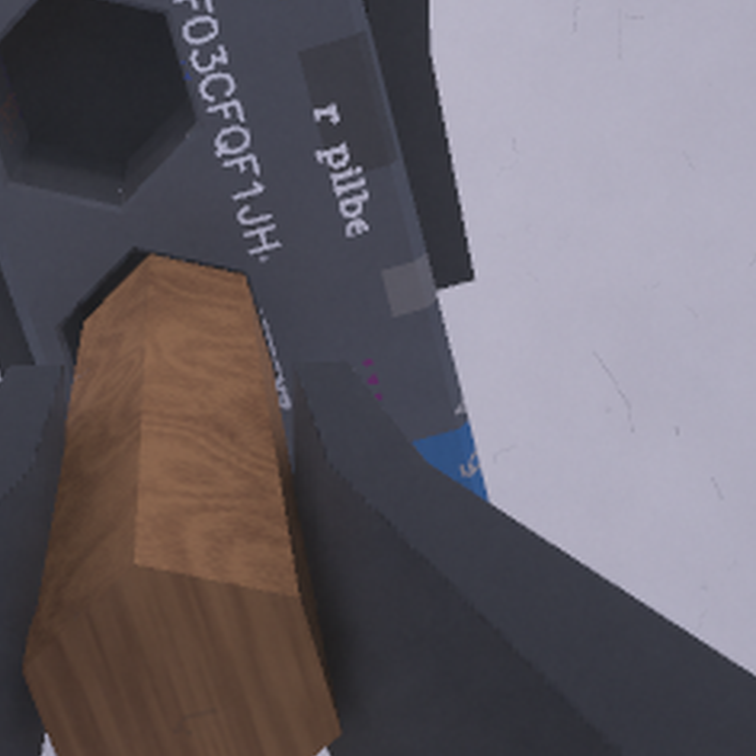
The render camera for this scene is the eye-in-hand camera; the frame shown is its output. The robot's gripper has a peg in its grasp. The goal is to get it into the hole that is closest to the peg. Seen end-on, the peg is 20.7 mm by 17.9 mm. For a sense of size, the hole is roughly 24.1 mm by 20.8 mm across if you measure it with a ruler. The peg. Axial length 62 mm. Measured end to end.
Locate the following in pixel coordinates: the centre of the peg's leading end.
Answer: [178, 342]

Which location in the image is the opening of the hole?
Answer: [167, 352]

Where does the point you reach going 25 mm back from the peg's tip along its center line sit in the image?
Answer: [179, 443]

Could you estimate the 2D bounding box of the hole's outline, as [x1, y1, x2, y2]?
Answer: [64, 255, 269, 444]

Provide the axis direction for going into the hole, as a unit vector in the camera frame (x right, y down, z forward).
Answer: [0.00, -0.32, 0.95]

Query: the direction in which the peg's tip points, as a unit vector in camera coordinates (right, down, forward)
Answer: [0.00, -0.32, 0.95]

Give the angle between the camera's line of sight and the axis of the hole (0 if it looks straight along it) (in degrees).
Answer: 22

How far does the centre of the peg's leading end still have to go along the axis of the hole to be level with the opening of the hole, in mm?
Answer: 3.1 mm

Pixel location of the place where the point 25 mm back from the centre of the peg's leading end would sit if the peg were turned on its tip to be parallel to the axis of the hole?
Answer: [179, 443]

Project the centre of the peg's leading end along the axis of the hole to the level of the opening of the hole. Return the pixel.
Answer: [178, 332]

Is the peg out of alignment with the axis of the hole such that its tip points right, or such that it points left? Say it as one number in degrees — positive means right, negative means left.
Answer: 0

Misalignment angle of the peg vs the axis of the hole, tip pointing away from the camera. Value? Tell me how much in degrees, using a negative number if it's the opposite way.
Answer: 0

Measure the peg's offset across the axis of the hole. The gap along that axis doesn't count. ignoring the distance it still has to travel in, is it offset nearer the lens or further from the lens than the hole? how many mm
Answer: nearer the lens, 2.3 mm

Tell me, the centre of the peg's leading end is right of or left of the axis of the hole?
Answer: Right
